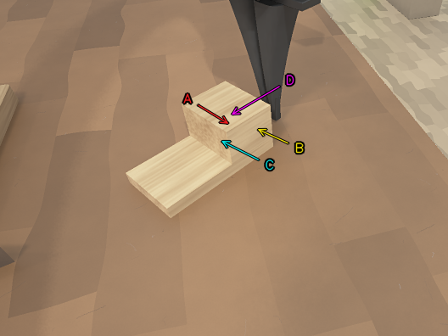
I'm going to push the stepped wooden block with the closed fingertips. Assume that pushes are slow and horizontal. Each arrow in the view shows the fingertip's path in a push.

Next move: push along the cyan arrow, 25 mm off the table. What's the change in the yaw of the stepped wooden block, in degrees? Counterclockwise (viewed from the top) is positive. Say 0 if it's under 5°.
-6
